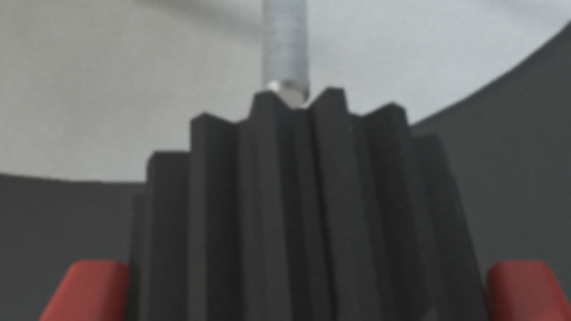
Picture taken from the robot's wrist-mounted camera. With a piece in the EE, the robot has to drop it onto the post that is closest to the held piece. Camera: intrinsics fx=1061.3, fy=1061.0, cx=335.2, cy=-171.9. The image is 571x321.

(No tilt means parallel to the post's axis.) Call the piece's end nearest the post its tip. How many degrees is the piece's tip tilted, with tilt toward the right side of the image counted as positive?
-4°

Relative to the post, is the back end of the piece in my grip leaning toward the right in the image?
Yes

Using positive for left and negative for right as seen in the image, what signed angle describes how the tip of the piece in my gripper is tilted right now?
4°

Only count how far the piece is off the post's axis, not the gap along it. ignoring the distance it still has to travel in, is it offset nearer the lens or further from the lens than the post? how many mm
nearer the lens, 5.3 mm

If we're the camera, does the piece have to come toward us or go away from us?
away from us

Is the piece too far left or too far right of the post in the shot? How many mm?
Right, 0.9 mm

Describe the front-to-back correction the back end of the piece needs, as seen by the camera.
Leaning away from the camera
